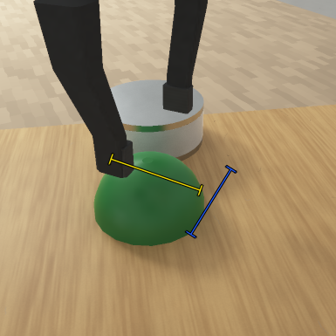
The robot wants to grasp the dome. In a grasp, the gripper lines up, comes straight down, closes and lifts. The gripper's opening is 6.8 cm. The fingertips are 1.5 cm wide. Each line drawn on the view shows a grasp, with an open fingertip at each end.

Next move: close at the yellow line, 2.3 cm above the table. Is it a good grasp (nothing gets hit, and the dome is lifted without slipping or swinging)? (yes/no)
no
